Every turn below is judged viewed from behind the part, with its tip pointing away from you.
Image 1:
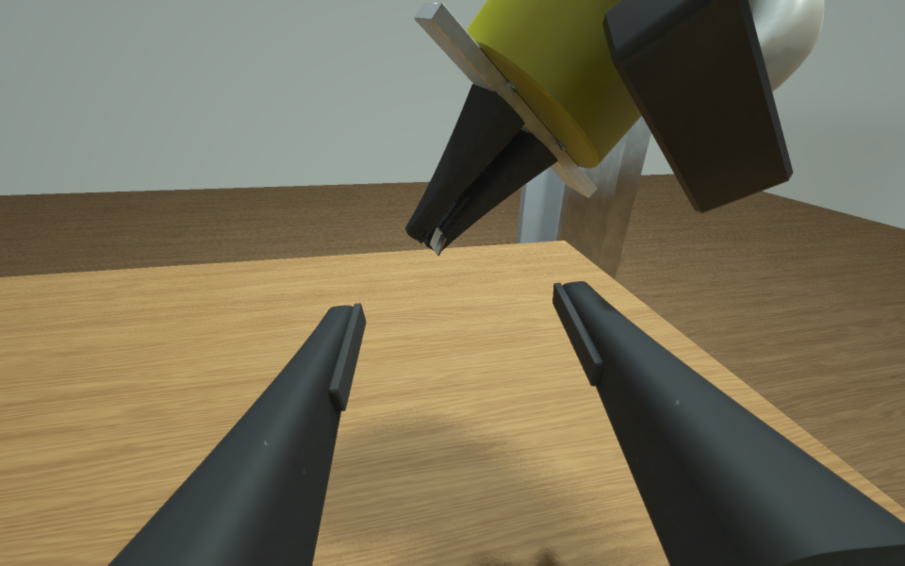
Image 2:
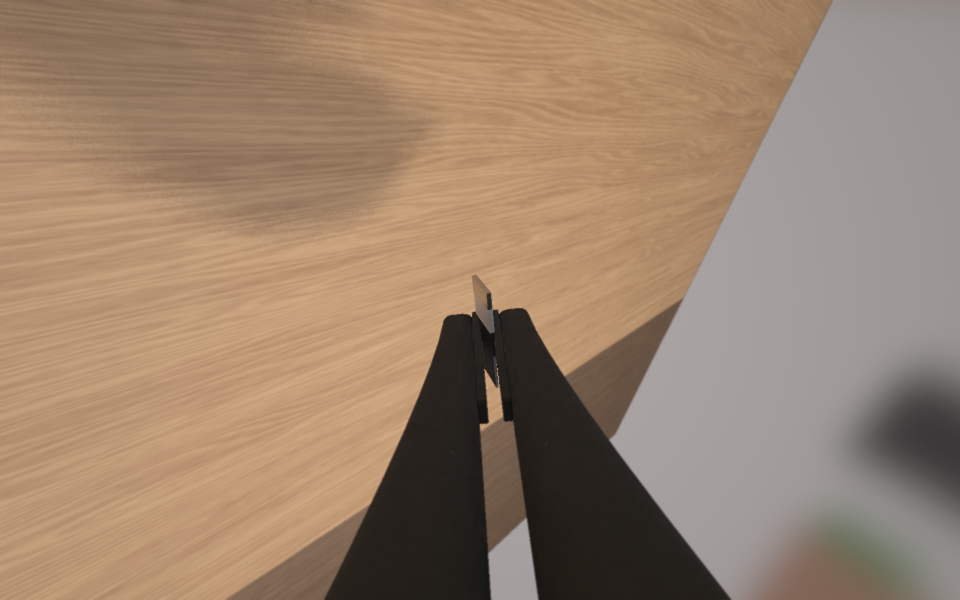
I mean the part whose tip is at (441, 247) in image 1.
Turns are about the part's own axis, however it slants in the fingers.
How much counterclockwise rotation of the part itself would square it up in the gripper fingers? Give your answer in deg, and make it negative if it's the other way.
+19
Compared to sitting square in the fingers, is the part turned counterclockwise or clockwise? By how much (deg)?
clockwise, 19 degrees
